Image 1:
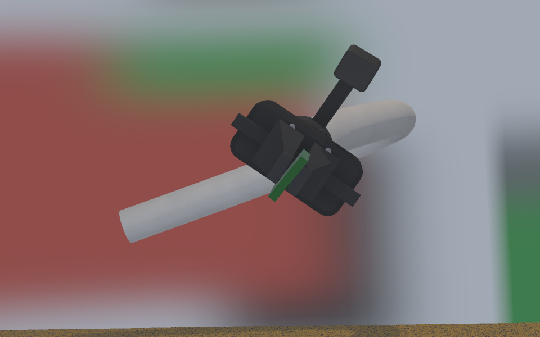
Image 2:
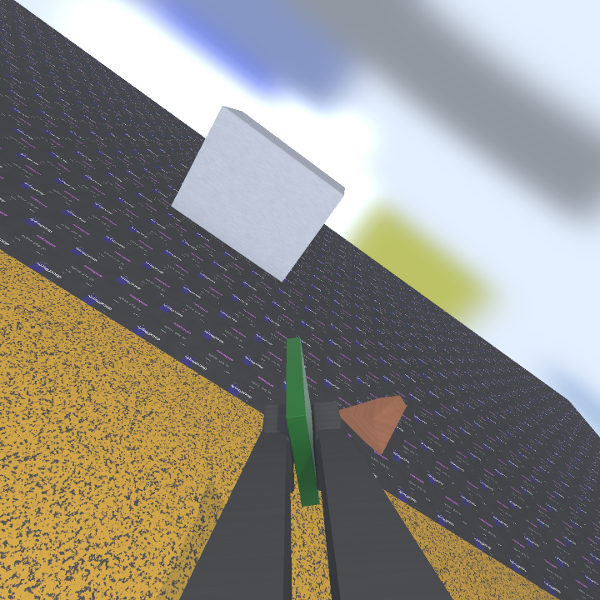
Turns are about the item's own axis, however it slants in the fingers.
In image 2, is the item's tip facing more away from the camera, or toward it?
Away

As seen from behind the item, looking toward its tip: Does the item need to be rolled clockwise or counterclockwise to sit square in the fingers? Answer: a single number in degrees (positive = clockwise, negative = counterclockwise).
5

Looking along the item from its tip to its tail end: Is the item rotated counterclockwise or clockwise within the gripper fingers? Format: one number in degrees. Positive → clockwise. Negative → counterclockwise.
5

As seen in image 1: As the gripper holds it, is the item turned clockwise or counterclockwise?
Clockwise
